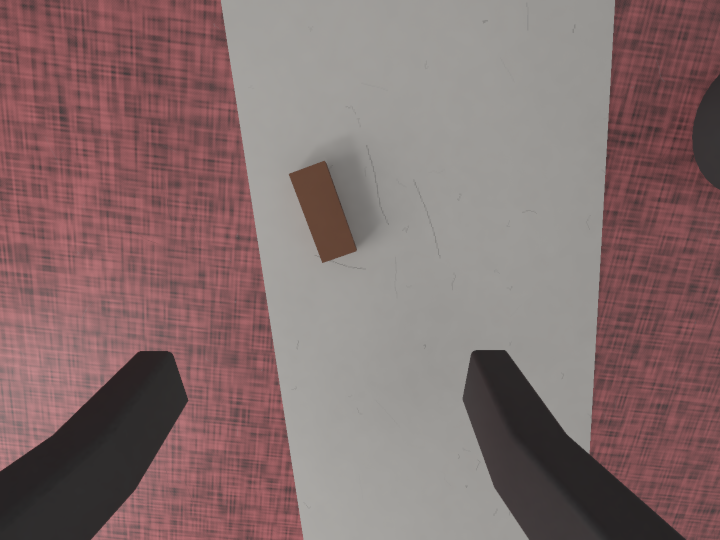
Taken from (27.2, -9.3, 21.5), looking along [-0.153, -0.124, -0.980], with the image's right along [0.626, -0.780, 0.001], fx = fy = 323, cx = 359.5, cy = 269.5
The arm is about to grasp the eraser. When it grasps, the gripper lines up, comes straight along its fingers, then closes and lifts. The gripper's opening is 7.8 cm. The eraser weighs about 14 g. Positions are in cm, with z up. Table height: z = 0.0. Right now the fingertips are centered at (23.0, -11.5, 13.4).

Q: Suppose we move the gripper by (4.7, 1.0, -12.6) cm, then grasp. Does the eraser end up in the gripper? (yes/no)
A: no

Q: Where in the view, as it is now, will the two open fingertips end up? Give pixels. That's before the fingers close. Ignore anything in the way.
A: (317, 210) and (440, 210)

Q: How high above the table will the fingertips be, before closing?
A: 0.8 cm

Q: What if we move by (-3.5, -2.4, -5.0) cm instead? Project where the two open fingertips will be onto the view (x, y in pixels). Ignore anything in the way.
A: (244, 405) and (417, 405)

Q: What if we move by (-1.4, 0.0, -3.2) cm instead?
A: (207, 359) and (414, 358)

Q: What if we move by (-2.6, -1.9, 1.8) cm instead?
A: (151, 539) and (477, 538)

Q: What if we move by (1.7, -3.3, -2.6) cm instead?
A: (325, 358) and (543, 357)
